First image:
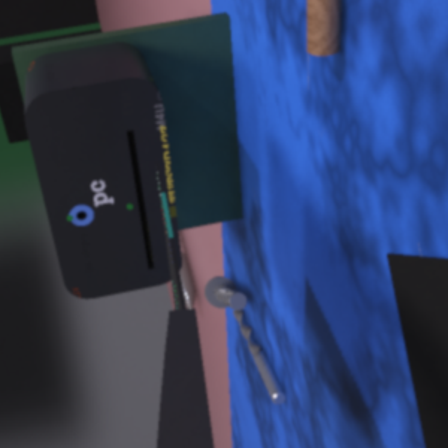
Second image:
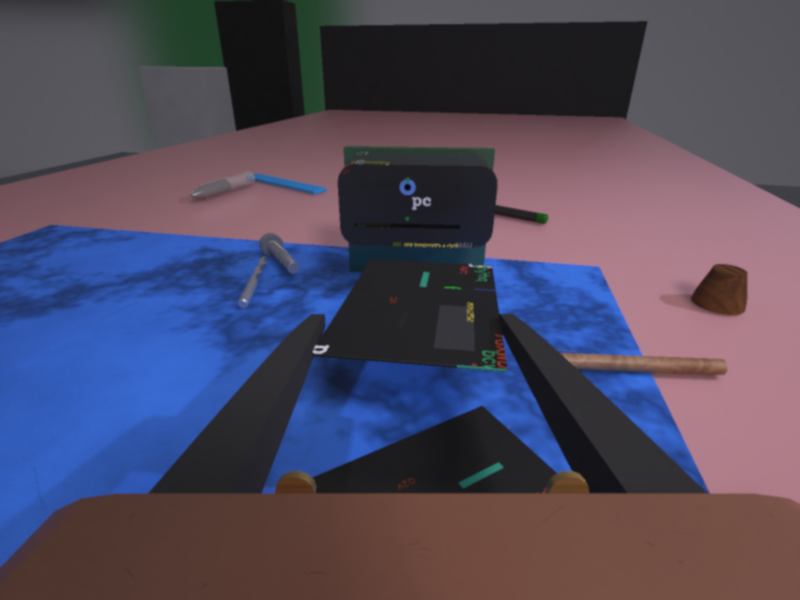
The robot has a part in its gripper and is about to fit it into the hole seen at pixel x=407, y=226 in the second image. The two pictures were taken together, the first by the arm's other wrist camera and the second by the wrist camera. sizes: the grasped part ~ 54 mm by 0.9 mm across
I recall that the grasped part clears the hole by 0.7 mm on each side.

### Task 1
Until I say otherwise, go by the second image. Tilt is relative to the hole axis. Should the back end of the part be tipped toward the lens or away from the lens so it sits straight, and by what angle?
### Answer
Away from the lens, 4.0°
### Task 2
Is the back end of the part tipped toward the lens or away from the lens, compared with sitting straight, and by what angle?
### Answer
Toward the lens, 4.0°
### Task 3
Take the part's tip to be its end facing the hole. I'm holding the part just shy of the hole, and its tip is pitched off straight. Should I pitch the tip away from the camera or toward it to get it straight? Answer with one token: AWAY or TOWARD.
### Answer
TOWARD
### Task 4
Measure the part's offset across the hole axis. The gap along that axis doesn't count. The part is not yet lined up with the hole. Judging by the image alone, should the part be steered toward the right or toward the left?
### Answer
Toward the left
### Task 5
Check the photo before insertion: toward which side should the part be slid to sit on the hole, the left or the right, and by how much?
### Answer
The left, 12 mm
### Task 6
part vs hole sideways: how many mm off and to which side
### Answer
12 mm, right
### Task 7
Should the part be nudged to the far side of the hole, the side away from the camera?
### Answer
No
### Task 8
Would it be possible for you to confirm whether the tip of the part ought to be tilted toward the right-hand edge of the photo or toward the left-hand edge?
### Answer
It ought to be tilted toward the left-hand edge.
